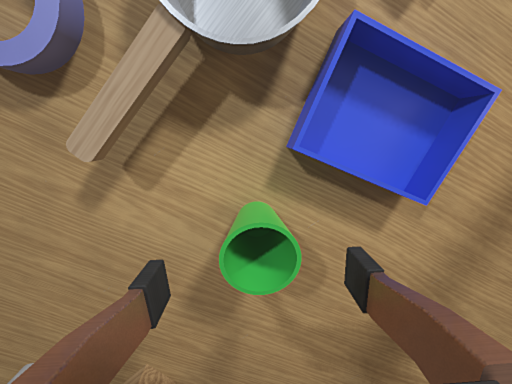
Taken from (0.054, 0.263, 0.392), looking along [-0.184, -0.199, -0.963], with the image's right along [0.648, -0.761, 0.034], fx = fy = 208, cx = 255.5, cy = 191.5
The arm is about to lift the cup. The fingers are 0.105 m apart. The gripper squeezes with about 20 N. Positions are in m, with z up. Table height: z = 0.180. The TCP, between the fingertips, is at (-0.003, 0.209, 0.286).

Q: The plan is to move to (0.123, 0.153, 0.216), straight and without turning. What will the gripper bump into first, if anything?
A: The cup

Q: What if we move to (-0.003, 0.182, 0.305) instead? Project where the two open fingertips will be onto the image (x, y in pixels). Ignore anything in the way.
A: (197, 329) and (393, 314)
